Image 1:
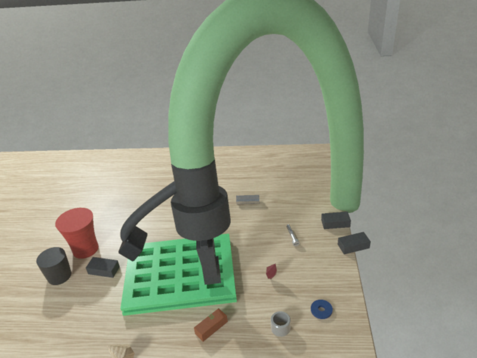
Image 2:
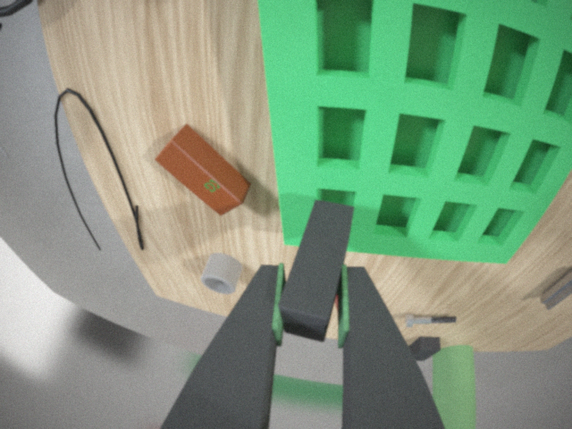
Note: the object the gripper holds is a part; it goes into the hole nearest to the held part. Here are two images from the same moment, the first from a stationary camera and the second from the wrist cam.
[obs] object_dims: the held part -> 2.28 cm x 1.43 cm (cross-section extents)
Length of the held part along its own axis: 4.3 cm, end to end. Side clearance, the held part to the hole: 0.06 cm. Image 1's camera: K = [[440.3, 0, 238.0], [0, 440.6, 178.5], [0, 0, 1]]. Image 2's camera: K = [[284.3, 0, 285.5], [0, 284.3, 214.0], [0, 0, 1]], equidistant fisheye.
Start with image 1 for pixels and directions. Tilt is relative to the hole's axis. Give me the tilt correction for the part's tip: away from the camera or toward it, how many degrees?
Toward the camera, 6.9°
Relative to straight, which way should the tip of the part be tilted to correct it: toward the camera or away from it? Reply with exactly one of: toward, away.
toward
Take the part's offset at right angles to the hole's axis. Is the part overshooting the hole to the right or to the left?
left
